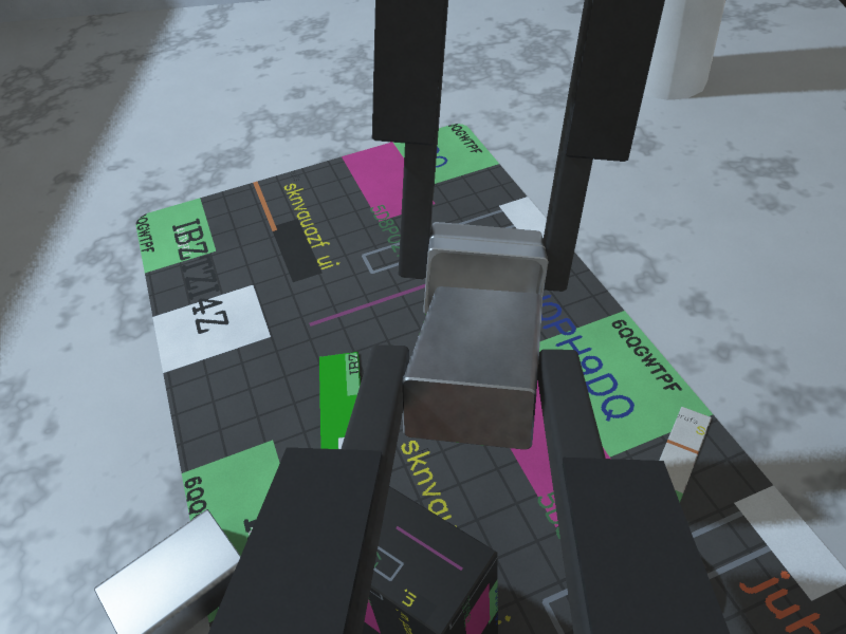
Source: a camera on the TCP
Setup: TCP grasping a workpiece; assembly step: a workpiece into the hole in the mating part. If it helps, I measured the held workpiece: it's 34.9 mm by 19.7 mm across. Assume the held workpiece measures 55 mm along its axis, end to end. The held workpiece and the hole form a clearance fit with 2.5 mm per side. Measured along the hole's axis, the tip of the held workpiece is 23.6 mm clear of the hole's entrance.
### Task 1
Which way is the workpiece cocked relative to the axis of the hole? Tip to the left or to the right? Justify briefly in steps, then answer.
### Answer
Tip at [487, 316]
50 mm back along its center line: [469, 403]
If it were straight, that would be at [490, 405]
The difference has a component of 21.1 px to the left
At about 3.74 px/mm, that's 21.1 / 3.74 = 5.6 mm
Its tail end leans asin(5.6 / 50) = 6° that way, so its tip points to the right
So: Right
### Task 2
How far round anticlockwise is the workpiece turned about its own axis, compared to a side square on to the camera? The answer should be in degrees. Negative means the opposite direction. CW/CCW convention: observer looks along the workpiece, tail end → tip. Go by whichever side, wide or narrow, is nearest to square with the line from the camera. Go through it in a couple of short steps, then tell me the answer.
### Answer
Across its tip, its midline runs from [436, 312] to [539, 320]
Square to the camera, that would run from [437, 305] to [538, 326]
So it's rolled about 8° anticlockwise
So: 8
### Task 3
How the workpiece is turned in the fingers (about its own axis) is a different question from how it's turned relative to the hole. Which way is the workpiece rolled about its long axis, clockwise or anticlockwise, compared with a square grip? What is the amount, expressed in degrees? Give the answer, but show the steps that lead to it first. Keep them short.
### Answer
Across its tip, its midline runs from [436, 312] to [539, 320]
Square in the fingers, that would run from [436, 312] to [539, 319]
So it's rolled about 1° clockwise
So: Clockwise, 1°
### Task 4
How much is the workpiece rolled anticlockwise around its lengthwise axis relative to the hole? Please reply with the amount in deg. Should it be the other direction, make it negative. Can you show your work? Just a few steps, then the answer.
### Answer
Across its tip, its midline runs from [436, 312] to [539, 320]
Matched to the hole, that would run from [436, 308] to [538, 323]
So it's rolled about 4° anticlockwise
So: 4
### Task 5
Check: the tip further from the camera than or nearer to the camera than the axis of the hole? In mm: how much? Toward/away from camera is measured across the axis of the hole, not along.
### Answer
Nearer, 1.3 mm
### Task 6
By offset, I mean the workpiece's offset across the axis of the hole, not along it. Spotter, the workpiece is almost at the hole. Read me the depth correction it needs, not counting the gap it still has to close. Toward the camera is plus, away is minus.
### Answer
-1.3 mm
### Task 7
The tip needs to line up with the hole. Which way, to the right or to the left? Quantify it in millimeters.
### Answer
Left, 0.7 mm
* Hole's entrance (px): [484, 287]
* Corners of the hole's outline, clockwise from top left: [431, 251], [545, 261], [534, 322], [426, 312]
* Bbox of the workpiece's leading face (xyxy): [436, 286, 541, 344]
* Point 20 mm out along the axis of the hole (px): [485, 314]
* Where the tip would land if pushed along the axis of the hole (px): [486, 284]
